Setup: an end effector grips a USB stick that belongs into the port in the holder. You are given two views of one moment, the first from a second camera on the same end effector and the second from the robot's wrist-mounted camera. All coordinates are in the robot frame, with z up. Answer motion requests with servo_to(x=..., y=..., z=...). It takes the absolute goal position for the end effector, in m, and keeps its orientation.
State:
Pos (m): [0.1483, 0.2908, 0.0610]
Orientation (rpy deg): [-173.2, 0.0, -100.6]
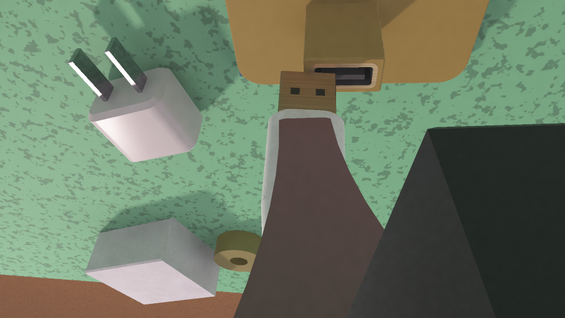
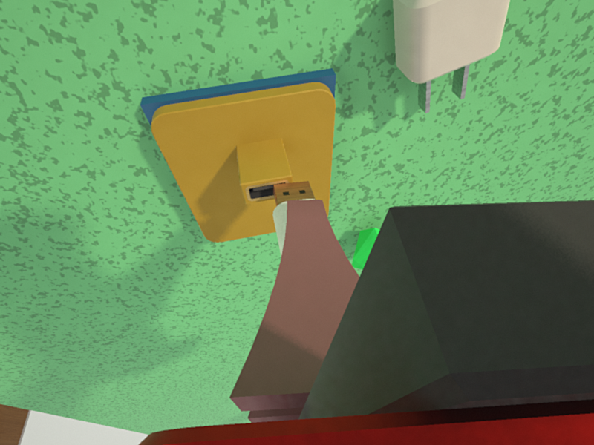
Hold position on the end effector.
servo_to(x=0.1483, y=0.2908, z=0.0610)
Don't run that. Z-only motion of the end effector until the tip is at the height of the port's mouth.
servo_to(x=0.1483, y=0.2908, z=0.0605)
